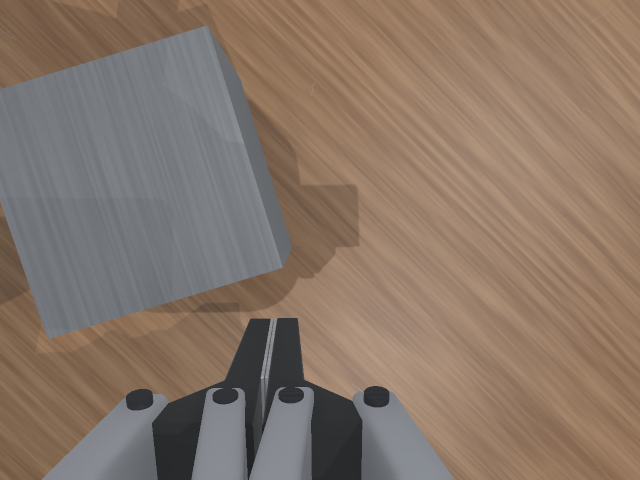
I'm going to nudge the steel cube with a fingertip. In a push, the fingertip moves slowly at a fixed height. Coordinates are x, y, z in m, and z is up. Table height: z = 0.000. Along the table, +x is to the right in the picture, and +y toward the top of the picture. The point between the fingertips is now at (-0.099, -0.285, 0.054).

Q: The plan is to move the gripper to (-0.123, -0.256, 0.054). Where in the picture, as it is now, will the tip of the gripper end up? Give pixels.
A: (177, 233)

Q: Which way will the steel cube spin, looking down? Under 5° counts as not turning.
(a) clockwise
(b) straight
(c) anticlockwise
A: b
